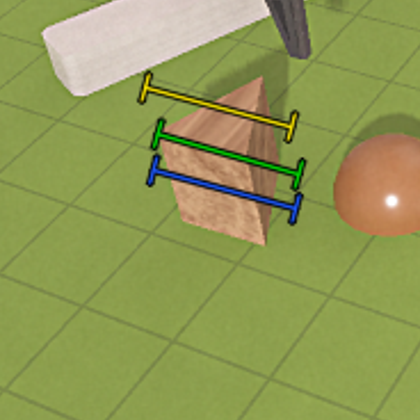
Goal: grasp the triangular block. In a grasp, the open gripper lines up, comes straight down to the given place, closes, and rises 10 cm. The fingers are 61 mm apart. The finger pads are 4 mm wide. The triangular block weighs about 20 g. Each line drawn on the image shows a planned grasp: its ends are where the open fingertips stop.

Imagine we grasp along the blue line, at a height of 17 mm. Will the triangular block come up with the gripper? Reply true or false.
true
